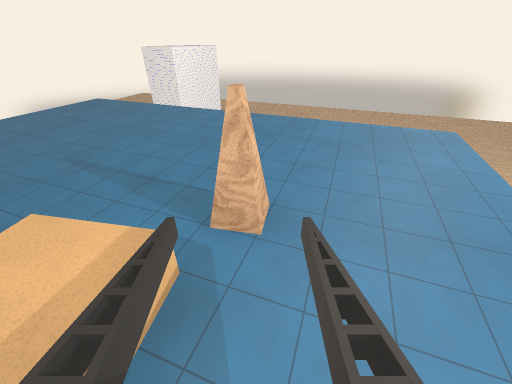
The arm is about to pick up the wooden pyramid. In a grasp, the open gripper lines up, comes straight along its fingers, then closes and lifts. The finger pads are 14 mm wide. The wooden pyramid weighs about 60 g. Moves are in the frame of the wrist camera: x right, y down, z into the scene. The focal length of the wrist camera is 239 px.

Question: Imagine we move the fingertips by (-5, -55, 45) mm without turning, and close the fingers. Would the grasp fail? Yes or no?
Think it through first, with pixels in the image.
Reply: Open fingertips: (189, 147) and (284, 147)
Their height above the table: 70 mm
Way in: clear.
The fingers overlap it by 11 mm from their tips.
Width at the pads: 26 mm
Once gripped, the pads press on it about 15° from head-on.
Weight: about 60 g
Center of mass: (240, 183)
The pads can hold that.
Answer: No
